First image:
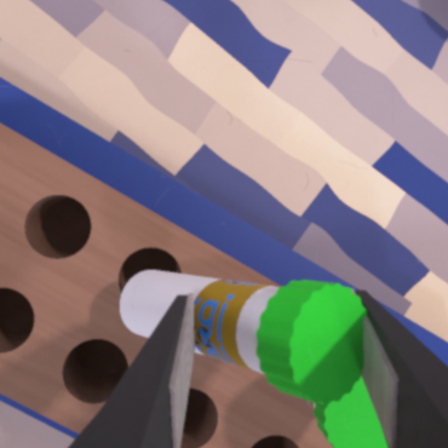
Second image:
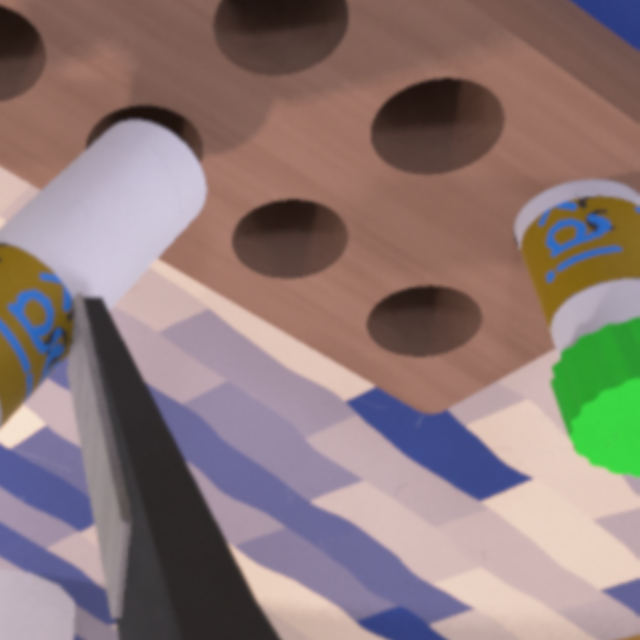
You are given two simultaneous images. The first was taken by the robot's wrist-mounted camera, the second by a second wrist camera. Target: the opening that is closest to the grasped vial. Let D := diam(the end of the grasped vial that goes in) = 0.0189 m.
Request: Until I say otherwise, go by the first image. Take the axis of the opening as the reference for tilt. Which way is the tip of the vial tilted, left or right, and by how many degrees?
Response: Left, 30 degrees
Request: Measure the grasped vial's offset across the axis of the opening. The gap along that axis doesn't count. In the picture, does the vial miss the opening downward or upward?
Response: It misses downward in the picture.
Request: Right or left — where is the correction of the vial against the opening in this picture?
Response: Right
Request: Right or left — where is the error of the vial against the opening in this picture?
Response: Left
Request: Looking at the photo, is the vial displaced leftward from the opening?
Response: Yes
